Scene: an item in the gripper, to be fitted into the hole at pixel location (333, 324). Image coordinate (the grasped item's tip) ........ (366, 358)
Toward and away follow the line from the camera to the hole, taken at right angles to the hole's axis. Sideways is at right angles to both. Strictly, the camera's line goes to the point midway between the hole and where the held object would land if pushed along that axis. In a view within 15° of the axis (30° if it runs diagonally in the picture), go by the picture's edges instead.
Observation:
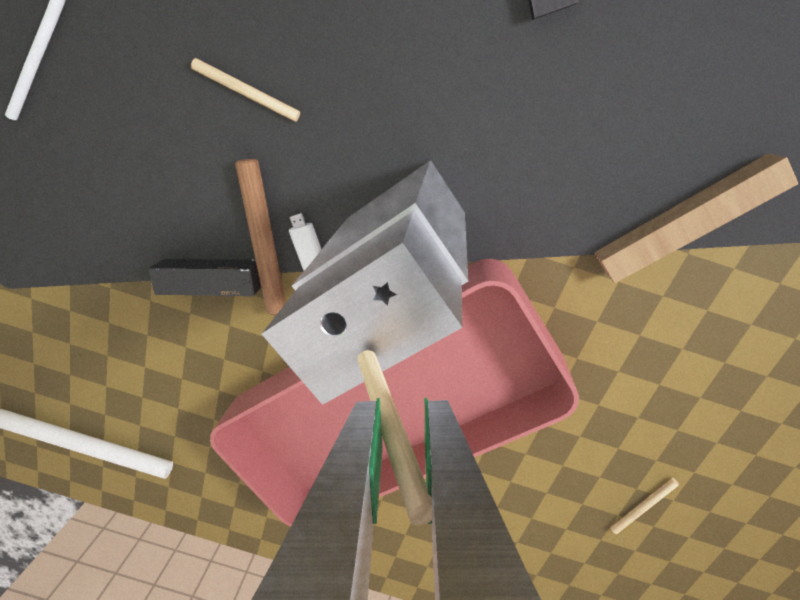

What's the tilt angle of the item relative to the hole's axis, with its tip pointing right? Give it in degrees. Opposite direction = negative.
-19.6

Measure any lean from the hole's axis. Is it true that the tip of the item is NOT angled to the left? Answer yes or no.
no

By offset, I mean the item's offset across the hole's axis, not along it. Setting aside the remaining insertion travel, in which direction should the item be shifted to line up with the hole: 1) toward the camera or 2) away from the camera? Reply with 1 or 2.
1

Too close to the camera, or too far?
Too far.

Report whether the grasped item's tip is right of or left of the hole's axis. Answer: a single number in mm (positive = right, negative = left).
13.0

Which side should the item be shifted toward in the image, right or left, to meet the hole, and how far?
Left, 13.0 mm

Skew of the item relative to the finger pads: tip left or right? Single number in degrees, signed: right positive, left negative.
-15.4
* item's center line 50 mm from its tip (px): (412, 485)
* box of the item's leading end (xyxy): [357, 350, 375, 366]
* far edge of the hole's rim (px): (329, 334)
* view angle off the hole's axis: 30.2°
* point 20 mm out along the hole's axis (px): (315, 359)
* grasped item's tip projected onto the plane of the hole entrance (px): (368, 353)
